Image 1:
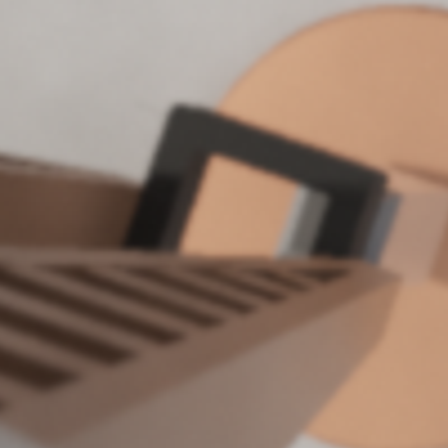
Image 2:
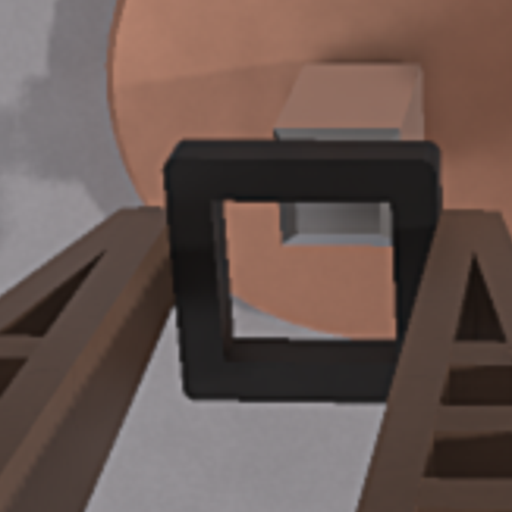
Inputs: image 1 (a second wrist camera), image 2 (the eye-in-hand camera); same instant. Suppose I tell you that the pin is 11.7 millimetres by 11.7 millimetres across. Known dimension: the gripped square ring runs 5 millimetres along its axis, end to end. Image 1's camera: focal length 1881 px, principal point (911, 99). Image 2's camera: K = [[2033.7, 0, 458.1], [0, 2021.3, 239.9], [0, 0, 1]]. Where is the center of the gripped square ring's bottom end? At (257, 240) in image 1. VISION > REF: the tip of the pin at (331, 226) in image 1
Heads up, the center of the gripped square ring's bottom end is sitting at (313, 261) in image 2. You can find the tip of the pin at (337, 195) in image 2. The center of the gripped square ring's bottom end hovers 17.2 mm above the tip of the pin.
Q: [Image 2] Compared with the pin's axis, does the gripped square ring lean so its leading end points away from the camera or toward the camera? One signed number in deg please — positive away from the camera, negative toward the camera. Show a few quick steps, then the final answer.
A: Leading end at (313, 261)
10 mm back along its center line: (295, 312)
If it were straight, that would be at (295, 312)
The difference has a component of 0.2 px toward the camera
At about 11.19 px/mm, that's 0.2 / 11.19 = 0.0 mm
Its tail end leans asin(0.0 / 10) = 0° that way
=> 0
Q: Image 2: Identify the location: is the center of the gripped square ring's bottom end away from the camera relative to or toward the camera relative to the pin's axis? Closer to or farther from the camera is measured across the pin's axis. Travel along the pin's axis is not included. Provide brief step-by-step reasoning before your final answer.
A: Image 2: leading end at (313, 261), pin at (337, 195)
Image 1: leading end at (257, 240), pin at (331, 226)
Let g be the gap along the axis, d the offset away from image 2's camera, and s the offset to the right in image 2
s ≈ 0.1 mm
In image 2 it looks 5.8 mm out along the axis: 0.4 g + 0.92 d = 5.8
In image 1 it looks 7.2 mm out along the axis: 0.37 g - 0.65 d + 0.66 s = 7.2
Solving: g = 17.2 mm, d = -1.2 mm
=> Toward
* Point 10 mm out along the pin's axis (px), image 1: (294, 229)
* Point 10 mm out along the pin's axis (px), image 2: (321, 239)
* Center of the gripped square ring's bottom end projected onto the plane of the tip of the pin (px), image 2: (342, 184)
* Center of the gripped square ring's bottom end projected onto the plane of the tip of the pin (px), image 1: (323, 235)
